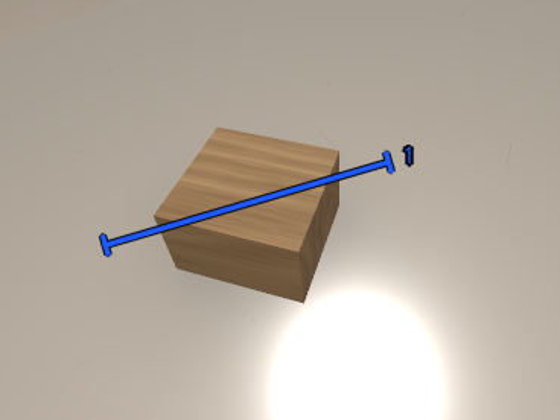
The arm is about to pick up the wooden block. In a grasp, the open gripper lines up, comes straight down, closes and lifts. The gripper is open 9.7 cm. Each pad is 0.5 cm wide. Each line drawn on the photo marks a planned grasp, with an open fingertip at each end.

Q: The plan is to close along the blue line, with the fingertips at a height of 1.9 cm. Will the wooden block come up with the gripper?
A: Yes
